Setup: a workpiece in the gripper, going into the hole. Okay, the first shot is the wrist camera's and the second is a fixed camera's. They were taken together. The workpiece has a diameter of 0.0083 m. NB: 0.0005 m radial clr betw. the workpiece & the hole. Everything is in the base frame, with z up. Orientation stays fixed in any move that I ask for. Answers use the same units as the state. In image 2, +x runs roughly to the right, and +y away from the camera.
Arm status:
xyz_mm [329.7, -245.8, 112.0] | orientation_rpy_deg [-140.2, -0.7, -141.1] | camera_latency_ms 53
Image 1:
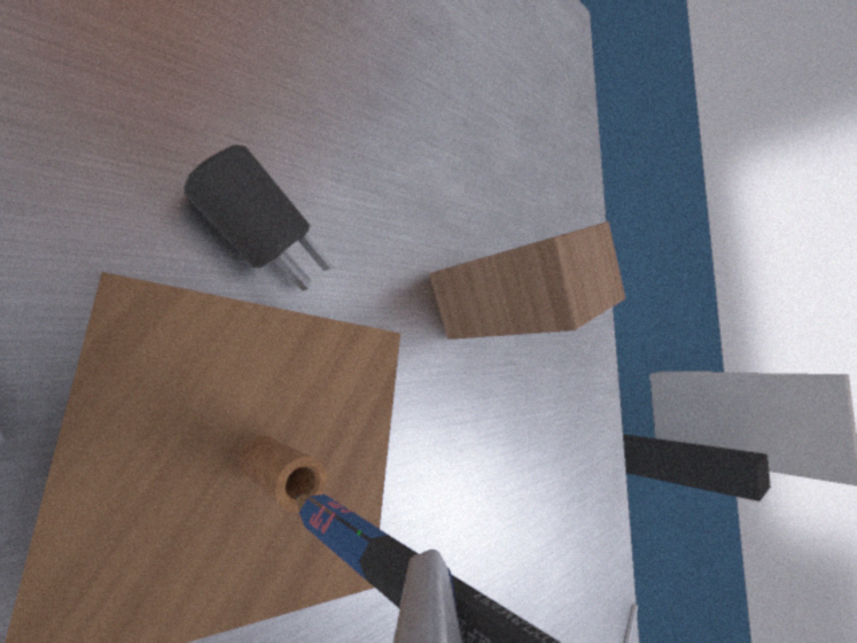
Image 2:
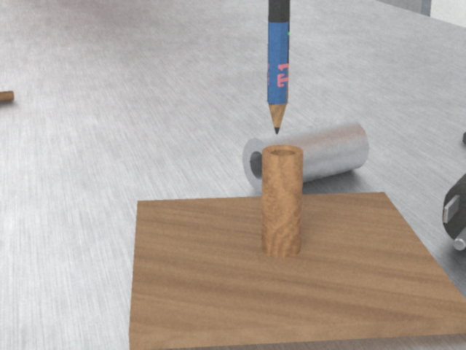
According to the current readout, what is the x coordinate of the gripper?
329.7

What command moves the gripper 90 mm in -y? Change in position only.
[0.0, -90.0, 0.0]

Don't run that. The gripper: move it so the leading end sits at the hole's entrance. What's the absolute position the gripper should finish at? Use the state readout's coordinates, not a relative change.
[331.5, -249.2, 106.4]
